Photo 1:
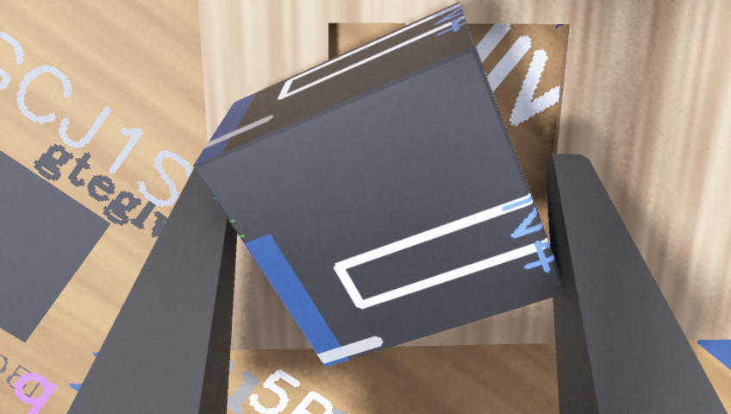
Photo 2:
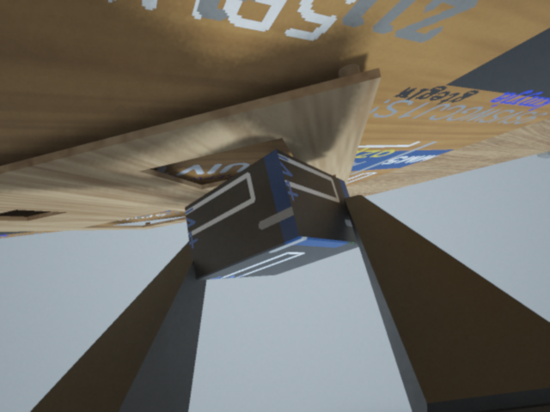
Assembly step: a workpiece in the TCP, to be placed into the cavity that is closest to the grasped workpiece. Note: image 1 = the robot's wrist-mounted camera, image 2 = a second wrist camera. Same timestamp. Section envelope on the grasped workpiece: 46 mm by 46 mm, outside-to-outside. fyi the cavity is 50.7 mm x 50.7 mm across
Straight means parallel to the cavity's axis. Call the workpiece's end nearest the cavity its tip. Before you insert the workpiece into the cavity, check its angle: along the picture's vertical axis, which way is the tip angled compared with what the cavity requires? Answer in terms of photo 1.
Up
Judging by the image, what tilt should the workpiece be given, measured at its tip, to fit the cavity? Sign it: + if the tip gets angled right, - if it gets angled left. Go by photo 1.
-6°
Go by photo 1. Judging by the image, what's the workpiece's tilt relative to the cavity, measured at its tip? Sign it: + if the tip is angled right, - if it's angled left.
6°
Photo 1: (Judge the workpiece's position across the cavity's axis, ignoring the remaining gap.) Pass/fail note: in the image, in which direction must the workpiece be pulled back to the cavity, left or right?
Right
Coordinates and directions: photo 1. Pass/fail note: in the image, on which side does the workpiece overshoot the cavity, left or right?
Left
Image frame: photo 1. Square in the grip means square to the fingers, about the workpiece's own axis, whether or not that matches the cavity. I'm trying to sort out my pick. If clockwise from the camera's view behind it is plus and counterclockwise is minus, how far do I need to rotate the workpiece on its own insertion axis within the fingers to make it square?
25°
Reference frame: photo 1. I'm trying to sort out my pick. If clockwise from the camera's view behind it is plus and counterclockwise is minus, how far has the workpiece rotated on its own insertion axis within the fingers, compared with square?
-25°
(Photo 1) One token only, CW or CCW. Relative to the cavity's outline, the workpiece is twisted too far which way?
CCW
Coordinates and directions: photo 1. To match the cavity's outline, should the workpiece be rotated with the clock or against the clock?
with
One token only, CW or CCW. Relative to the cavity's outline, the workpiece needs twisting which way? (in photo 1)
CW
